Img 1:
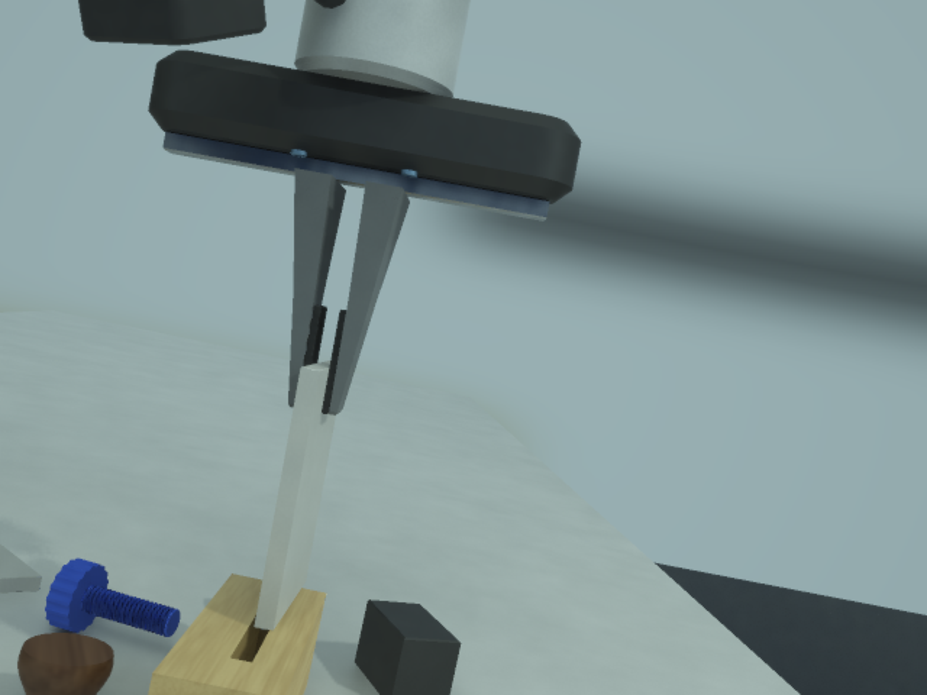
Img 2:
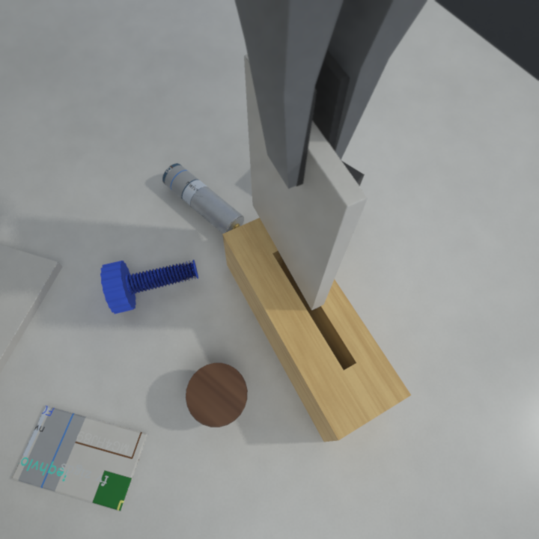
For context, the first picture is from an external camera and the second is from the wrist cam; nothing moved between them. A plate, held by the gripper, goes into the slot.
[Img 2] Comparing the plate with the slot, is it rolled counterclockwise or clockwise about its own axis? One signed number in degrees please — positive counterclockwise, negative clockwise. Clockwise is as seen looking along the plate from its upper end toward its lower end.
-2
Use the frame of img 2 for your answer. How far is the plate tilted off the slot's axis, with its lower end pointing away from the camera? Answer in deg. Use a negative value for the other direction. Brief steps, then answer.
If it were straight, the plate would be seen about 27° from end-on
It's seen about 26° from end-on
Its upper end leans 27 - 26 = 1° closer to the camera, so its lower end points farther from the camera
Answer: 1
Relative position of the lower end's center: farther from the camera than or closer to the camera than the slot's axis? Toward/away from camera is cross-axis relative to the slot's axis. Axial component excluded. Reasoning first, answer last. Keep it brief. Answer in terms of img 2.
Img 2: lower end at (286, 252), slot at (311, 304)
Img 1: lower end at (282, 602), slot at (259, 627)
Let g be the gap along the axis, d the offset away from img 2's camera, and s the offset to the right in img 2
s ≈ -16.3 mm
In img 2 it looks 17.1 mm out along the axis: 0.36 g + 0.92 d + 0.13 s = 17.1
In img 1 it looks 8.5 mm out along the axis: 0.95 g + 0.21 d - 0.25 s = 8.5
Solving: g = 0.0 mm, d = 20.9 mm
Answer: farther
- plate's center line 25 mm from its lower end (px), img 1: (295, 526)
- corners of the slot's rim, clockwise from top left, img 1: (266, 597), (284, 601), (252, 662), (229, 658)
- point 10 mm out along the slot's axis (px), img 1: (266, 594)
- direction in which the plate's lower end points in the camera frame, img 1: [-0.18, 0.98, 0.02]
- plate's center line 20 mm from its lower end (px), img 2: (288, 229)
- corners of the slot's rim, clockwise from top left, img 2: (272, 253), (284, 247), (356, 363), (343, 370)
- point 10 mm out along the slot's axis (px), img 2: (315, 296)
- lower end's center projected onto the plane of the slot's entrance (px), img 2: (286, 252)
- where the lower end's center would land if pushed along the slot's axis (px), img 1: (282, 603)
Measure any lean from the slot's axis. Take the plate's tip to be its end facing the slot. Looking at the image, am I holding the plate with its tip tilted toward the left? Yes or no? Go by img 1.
No
